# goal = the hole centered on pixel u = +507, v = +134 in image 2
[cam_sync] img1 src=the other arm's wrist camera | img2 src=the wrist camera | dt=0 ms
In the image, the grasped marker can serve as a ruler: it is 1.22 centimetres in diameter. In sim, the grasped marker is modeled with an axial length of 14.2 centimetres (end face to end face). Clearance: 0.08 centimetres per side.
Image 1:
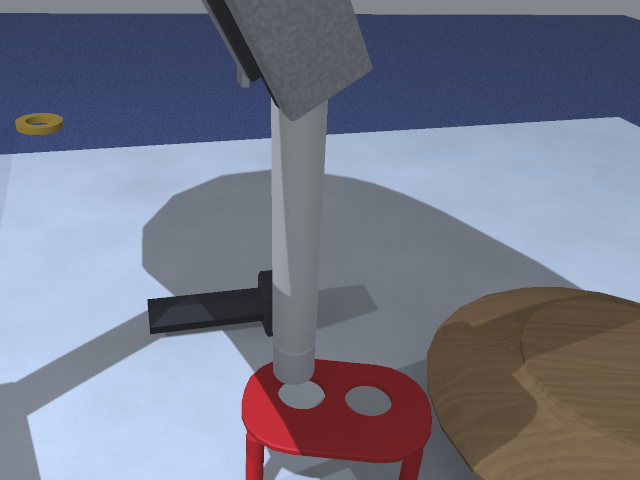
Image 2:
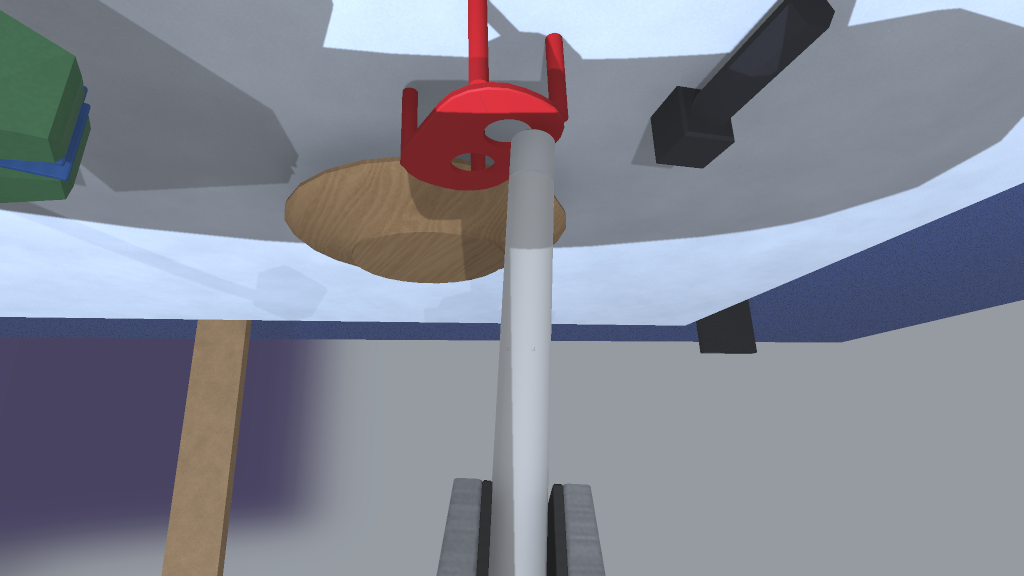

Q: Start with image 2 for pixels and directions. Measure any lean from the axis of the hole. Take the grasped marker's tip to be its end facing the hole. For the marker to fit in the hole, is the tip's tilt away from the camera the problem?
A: Yes
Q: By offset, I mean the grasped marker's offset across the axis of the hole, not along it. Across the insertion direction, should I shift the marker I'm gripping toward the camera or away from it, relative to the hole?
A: I should shift it toward the camera.
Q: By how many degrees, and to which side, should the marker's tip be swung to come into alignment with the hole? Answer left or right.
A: 4 degrees, left
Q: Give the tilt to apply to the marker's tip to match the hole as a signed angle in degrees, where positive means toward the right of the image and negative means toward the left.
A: -4°
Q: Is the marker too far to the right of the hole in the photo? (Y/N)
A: Y
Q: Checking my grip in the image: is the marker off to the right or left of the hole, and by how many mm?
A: Right, 6.9 mm
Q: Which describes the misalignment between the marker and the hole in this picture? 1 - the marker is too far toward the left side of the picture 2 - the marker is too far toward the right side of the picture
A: 2
